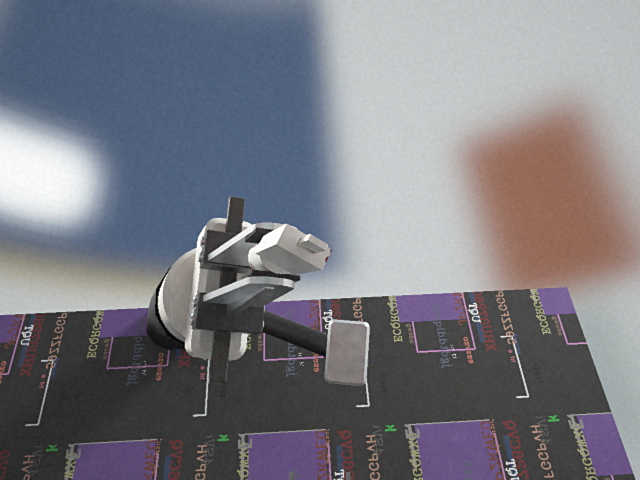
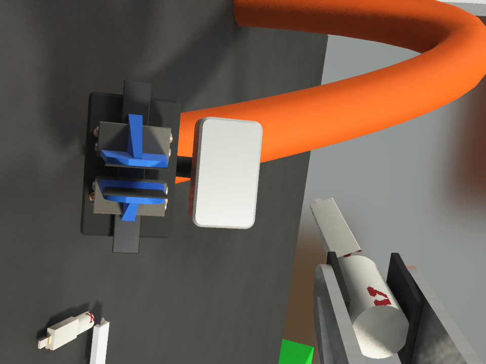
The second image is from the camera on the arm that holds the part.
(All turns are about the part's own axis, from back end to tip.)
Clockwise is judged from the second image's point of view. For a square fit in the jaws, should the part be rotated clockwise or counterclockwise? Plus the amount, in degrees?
clockwise, 21°

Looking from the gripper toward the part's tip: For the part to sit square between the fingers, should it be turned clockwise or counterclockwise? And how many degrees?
clockwise, 21°
